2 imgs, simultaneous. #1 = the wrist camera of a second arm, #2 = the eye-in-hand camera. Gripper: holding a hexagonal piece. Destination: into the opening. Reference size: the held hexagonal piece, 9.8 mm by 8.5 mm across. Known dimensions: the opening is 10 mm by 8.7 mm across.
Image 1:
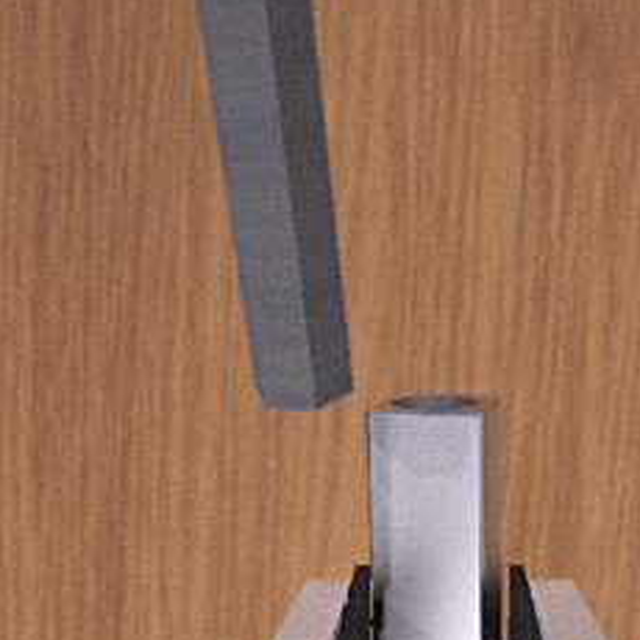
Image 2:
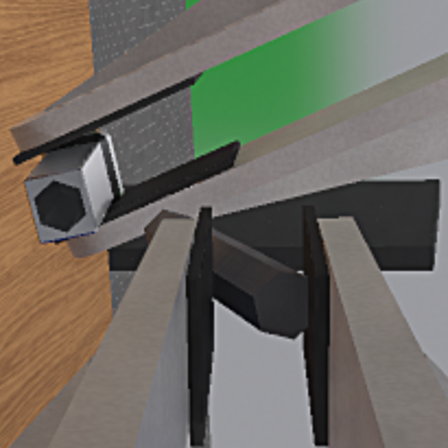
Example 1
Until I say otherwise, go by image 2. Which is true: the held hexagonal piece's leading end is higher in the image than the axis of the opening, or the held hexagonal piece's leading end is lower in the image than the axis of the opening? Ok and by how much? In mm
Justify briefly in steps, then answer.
Tip at [169, 235], opening at [60, 206]
Gap along the axis ≈ 4.3 mm
Pushed straight in, it lands at [170, 229]
Its miss has a component of 22.5 px down in the image
Scale that way ≈ 5.33 px/mm
Offset = 22.5 / 5.33 = 4.2 mm
Final answer: 4.2 mm lower

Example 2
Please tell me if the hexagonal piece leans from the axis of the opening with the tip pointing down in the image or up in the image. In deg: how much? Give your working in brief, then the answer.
Tip at [169, 235]
50 mm back along its center line: [256, 287]
If it were straight, that would be at [146, 320]
The difference has a component of 28.4 px up in the image
At about 6.74 px/mm, that's 28.4 / 6.74 = 4.2 mm
Its back end leans asin(4.2 / 50) = 5° that way, so its tip points down in the image
Final answer: 5° down

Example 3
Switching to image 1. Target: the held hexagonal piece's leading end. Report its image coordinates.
[304, 388]

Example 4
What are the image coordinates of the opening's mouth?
[435, 402]

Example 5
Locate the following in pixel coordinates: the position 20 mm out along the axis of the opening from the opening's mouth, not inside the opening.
[432, 203]

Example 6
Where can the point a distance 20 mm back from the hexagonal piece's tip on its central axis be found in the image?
[277, 180]

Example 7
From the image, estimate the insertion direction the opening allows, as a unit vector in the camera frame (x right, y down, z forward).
[0.01, 0.94, 0.33]

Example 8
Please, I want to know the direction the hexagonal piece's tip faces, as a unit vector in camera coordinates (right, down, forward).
[0.07, 0.79, 0.61]

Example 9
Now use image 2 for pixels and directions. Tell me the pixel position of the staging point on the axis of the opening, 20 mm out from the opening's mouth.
[42, 232]

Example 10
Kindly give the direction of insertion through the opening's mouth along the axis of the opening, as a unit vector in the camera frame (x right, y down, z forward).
[0.02, -0.28, 0.96]

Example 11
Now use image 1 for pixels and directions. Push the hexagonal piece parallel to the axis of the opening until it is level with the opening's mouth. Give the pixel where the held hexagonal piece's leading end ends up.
[306, 433]

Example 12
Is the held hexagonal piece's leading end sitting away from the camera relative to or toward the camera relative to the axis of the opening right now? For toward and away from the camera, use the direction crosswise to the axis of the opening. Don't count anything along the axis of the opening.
toward

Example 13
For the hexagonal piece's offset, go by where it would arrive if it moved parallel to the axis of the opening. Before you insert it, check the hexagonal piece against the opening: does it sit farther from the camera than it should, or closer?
Closer

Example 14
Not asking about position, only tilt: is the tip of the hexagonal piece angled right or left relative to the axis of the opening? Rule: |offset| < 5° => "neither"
neither

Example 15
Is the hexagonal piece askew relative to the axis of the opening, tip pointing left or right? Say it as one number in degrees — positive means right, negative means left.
4
